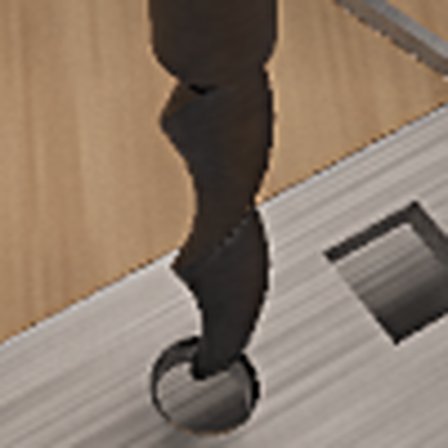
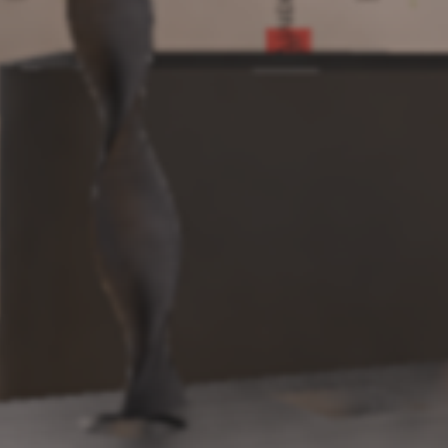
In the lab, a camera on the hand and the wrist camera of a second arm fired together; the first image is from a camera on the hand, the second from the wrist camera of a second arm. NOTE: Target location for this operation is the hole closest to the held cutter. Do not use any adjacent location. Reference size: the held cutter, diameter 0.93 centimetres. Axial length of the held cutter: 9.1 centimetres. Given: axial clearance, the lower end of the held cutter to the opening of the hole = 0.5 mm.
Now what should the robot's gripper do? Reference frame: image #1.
Swing the held cutter's rear end 7.0° right, pivoting on its leading end. Shift the held cutter 0.8 mm left and 4.4 mm toward the camera. Then guide it straight in.
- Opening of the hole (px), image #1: (204, 385)
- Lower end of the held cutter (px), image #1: (222, 347)
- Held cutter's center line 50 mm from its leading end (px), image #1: (214, 45)
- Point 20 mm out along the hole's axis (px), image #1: (227, 293)
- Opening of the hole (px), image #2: (132, 424)
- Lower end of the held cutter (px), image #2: (155, 410)
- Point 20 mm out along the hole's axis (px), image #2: (133, 224)
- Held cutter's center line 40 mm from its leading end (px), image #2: (111, 24)
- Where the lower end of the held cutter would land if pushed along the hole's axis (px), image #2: (155, 416)
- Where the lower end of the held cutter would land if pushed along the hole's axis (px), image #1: (221, 350)

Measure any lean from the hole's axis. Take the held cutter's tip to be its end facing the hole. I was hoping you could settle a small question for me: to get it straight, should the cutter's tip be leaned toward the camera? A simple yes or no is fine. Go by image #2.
No

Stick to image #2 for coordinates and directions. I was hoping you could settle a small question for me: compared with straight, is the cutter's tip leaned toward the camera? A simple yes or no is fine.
Yes

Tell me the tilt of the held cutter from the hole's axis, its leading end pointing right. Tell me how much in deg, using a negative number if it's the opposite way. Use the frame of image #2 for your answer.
6.9

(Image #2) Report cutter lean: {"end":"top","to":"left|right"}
{"end":"top","to":"left"}
